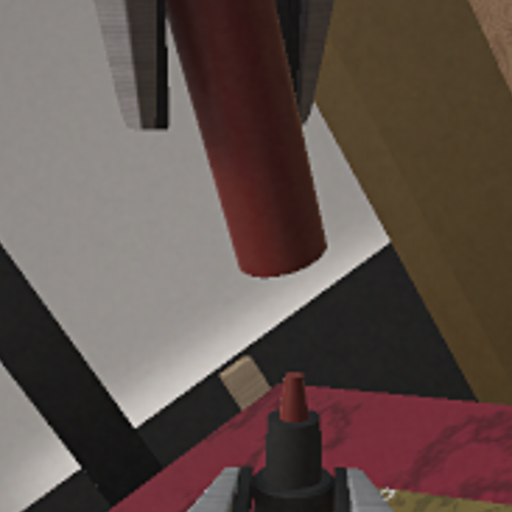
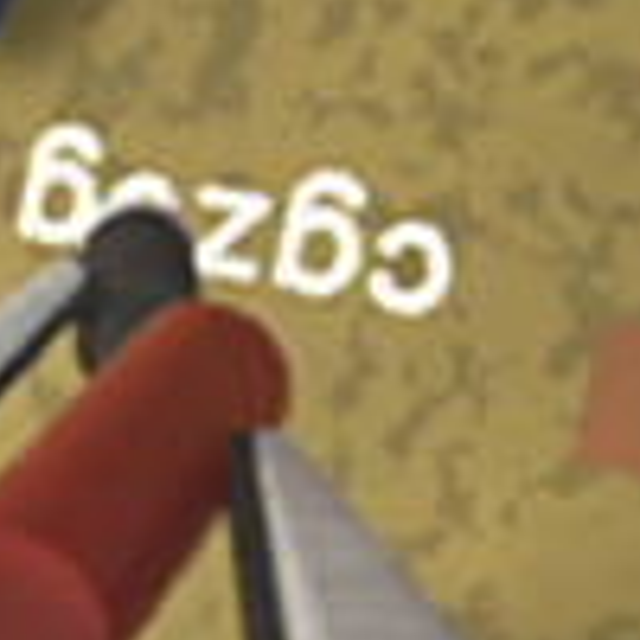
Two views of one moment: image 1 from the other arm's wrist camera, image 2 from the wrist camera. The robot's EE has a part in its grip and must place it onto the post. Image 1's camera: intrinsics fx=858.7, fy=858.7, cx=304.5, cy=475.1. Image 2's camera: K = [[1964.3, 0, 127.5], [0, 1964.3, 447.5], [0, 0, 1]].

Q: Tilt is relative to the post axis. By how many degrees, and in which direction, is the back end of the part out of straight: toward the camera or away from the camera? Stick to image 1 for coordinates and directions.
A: 14°, toward the camera
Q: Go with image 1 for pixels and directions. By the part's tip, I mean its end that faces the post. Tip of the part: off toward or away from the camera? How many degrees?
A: Away, 14°
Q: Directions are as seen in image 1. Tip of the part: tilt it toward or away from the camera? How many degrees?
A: Toward, 14°
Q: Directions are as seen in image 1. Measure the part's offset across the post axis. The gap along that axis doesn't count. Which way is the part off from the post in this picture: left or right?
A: left
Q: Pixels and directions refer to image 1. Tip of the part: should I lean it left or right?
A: Left.
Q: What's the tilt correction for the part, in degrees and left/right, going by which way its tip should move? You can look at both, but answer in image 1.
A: 13° left
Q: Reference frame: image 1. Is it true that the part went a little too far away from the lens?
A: Yes
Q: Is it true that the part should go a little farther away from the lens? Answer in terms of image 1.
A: No
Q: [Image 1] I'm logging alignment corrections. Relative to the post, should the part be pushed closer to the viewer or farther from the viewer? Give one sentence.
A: It should be pushed closer to the viewer.
